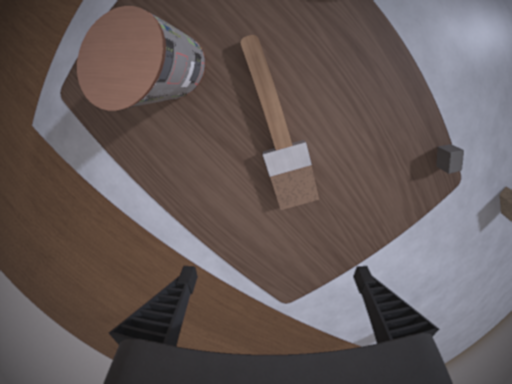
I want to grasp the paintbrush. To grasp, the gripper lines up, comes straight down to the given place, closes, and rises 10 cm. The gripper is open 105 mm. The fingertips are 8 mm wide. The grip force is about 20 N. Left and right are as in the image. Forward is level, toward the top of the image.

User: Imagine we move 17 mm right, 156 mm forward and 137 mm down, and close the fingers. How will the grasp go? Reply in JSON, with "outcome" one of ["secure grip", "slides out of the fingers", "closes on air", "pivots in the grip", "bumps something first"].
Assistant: {"outcome": "secure grip"}

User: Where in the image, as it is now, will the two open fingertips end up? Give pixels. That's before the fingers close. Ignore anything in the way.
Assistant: [238, 45] and [340, 50]

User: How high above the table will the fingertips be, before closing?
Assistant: 6 mm

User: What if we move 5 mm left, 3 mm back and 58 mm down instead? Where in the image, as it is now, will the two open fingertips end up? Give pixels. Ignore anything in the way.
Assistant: [208, 227] and [328, 228]

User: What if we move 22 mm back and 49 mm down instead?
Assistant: [213, 250] and [331, 251]

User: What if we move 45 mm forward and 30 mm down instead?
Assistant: [198, 189] and [354, 191]

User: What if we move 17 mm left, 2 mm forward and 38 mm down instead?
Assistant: [187, 234] and [319, 236]

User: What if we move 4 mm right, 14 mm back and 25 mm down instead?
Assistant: [211, 262] and [344, 262]

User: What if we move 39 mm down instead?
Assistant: [208, 237] and [339, 237]

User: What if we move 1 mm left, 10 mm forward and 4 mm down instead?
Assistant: [194, 256] and [354, 256]

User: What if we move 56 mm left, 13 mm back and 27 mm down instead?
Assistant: [145, 253] and [270, 260]
